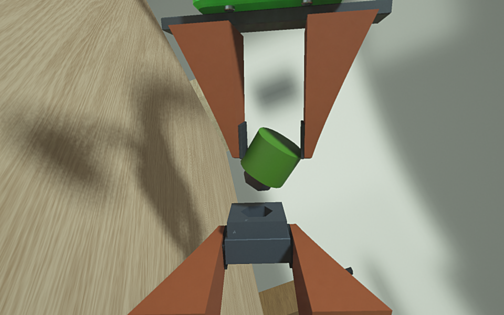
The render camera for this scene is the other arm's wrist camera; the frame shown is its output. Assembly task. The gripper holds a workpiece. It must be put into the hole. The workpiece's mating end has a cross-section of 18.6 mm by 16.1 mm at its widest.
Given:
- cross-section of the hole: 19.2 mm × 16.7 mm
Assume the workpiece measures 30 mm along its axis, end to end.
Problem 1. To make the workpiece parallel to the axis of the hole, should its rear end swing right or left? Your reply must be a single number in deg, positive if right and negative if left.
-30
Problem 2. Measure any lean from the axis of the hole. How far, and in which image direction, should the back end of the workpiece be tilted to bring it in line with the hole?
30° to the left
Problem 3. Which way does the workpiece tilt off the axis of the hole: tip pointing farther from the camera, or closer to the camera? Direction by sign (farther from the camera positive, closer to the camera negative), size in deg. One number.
+16
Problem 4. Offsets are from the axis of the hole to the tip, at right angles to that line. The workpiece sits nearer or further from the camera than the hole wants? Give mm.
Further, 6 mm.
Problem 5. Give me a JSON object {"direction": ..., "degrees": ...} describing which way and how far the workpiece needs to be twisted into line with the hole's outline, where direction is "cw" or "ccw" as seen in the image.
{"direction": "ccw", "degrees": 16}
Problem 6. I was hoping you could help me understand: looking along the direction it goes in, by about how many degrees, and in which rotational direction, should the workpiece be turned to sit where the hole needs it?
16° counterclockwise
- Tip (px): (255, 182)
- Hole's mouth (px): (256, 211)
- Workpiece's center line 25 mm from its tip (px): (276, 149)
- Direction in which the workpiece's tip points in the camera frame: [-0.47, 0.79, 0.40]
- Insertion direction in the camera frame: [0.03, 0.98, 0.18]
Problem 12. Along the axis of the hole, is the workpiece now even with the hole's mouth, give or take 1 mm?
No
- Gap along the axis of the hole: 16 mm
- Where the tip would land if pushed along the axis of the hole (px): (256, 207)
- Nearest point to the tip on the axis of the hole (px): (256, 184)
